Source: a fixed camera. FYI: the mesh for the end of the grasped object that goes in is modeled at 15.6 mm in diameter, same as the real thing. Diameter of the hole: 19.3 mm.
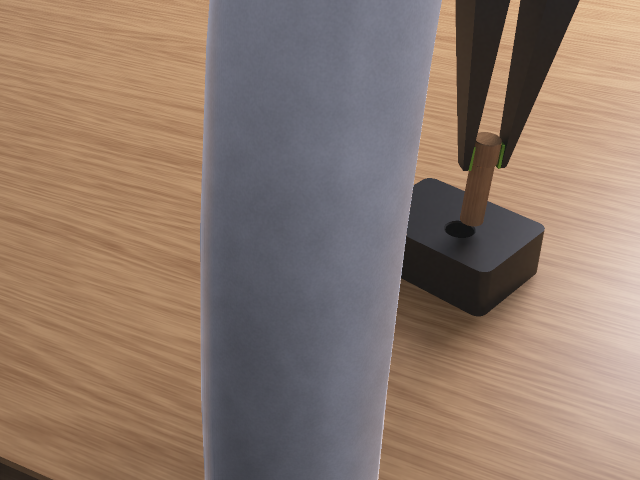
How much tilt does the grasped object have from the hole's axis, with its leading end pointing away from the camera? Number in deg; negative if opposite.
+1.6
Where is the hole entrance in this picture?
(459, 229)
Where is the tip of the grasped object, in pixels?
(471, 219)
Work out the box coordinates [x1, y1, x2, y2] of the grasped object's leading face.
[459, 213, 483, 226]
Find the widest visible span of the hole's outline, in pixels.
29 px
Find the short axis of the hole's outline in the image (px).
15 px
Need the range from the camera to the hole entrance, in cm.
57.7 cm
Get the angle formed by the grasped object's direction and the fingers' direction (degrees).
0.0 degrees
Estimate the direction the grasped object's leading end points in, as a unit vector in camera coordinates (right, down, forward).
[-0.06, 0.81, 0.58]
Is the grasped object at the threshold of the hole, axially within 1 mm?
no
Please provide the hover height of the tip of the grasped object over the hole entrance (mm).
9 mm
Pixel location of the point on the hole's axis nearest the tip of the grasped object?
(461, 218)
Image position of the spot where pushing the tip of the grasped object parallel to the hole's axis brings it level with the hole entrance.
(470, 230)
